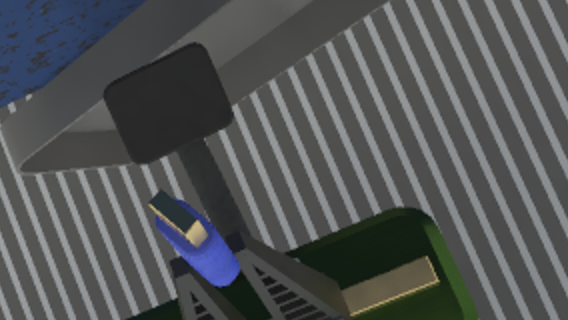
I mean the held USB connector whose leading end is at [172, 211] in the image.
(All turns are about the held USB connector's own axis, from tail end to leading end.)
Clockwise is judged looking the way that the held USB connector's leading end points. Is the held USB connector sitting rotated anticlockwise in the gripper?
no
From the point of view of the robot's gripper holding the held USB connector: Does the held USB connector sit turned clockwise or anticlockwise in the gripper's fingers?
clockwise
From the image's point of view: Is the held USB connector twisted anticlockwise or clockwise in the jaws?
anticlockwise
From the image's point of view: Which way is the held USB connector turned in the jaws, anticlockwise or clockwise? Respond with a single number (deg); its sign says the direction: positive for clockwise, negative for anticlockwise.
-26.3
